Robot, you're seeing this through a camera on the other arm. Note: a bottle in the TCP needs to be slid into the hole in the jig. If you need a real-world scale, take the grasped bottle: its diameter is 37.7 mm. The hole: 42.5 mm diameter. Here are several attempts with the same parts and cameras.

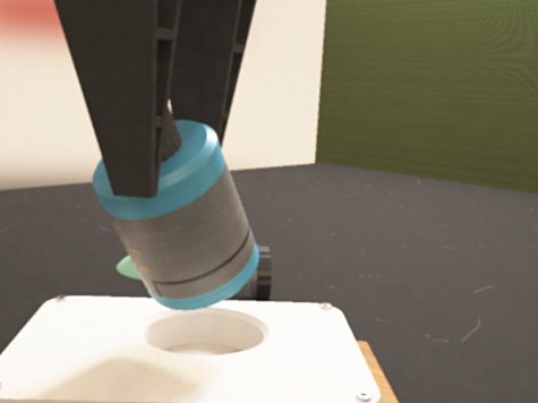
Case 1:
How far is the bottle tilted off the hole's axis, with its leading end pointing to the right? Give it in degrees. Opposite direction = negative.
20

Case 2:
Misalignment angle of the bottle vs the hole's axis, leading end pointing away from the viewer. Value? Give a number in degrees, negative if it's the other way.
23
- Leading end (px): (205, 273)
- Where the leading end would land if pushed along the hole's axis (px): (203, 338)
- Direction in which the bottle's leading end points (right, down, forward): [0.29, 0.73, 0.61]
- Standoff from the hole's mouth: 0.0229 m

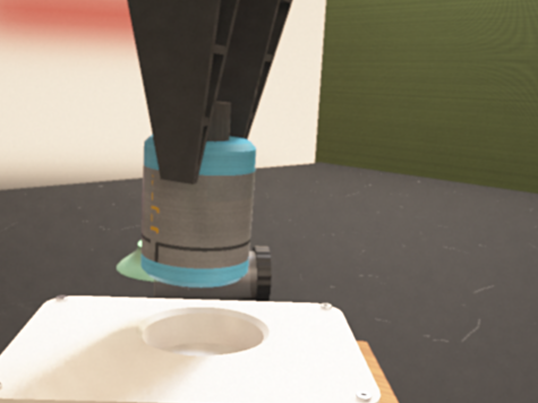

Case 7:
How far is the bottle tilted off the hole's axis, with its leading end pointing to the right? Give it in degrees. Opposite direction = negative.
-2

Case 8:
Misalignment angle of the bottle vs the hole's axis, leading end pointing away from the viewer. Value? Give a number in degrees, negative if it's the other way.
1
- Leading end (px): (194, 272)
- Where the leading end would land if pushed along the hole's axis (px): (193, 319)
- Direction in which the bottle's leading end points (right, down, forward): [-0.07, 0.95, 0.30]
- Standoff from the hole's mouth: 0.0180 m

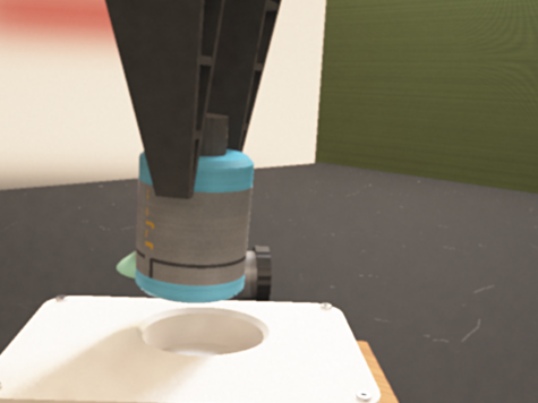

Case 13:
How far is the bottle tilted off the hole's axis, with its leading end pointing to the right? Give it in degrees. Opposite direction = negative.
-2

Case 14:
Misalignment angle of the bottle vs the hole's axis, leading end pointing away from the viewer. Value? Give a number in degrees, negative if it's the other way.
2
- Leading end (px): (189, 286)
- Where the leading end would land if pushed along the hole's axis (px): (189, 323)
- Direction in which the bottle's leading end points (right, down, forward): [-0.08, 0.95, 0.31]
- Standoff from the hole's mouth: 0.0140 m

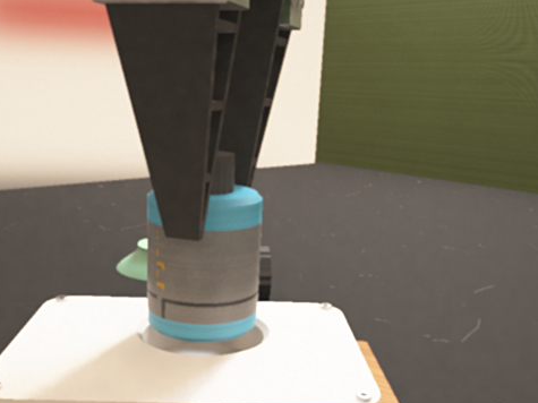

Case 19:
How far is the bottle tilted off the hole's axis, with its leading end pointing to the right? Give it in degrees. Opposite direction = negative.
0

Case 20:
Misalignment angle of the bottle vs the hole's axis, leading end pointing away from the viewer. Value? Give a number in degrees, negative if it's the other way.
0
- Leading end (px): (202, 323)
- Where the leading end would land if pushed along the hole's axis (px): (202, 329)
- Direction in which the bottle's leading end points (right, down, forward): [-0.04, 0.96, 0.29]
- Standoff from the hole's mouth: 0.0022 m

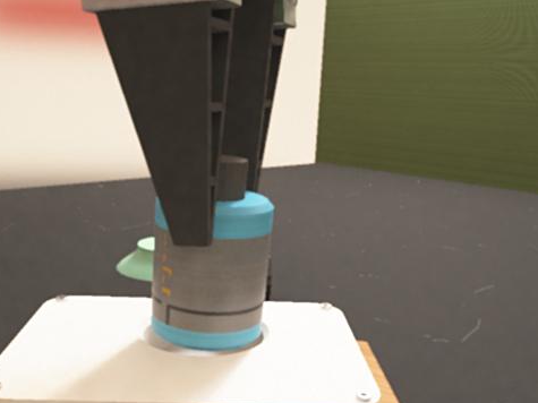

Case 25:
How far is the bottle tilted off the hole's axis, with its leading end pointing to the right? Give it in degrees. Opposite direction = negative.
-3

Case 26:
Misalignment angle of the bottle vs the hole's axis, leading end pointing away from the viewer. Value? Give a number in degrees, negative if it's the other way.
1
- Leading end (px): (205, 330)
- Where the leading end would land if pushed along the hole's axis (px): (205, 334)
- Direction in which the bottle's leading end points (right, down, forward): [-0.08, 0.95, 0.29]
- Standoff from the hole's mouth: 0.0014 m

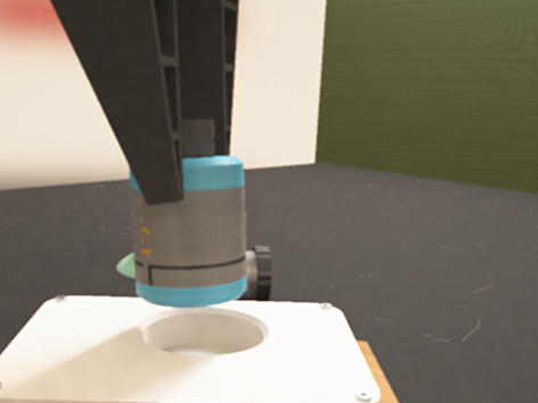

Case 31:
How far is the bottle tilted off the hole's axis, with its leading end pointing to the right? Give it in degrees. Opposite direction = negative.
3

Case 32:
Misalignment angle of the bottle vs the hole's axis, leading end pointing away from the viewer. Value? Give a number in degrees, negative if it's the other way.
-5
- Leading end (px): (192, 295)
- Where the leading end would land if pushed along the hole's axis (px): (191, 328)
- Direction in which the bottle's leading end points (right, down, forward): [0.03, 0.98, 0.21]
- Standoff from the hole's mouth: 0.0121 m

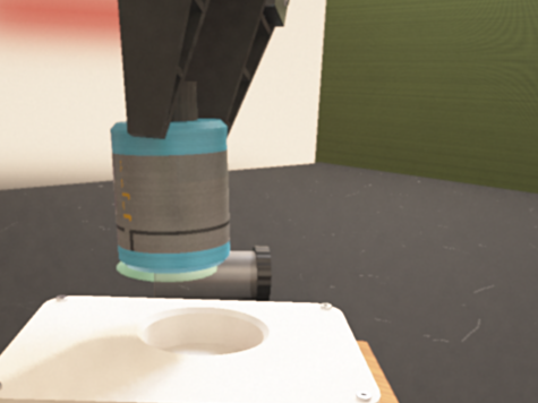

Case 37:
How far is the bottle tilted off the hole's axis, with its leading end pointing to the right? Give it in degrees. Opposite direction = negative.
3

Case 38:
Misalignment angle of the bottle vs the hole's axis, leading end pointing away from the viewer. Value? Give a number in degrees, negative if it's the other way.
-1
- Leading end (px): (175, 260)
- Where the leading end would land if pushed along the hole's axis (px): (174, 324)
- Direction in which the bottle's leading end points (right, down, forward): [0.02, 0.96, 0.27]
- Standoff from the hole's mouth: 0.0236 m

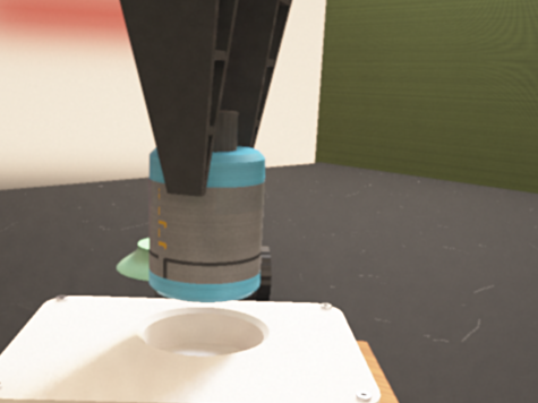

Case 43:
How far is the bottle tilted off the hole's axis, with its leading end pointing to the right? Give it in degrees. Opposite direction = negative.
0

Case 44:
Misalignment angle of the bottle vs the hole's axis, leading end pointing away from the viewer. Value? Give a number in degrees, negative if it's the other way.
0
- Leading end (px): (204, 287)
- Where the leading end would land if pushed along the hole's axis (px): (203, 328)
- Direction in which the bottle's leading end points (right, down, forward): [-0.04, 0.96, 0.29]
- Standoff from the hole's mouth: 0.0153 m
